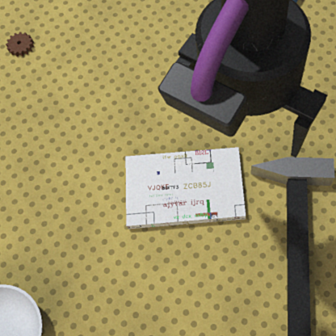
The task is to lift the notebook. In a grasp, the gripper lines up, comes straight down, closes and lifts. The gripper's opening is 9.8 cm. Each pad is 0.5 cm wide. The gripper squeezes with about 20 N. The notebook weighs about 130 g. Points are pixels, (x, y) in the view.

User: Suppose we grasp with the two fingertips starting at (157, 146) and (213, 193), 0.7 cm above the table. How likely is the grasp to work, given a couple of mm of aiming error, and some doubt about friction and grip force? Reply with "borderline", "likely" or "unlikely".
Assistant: unlikely
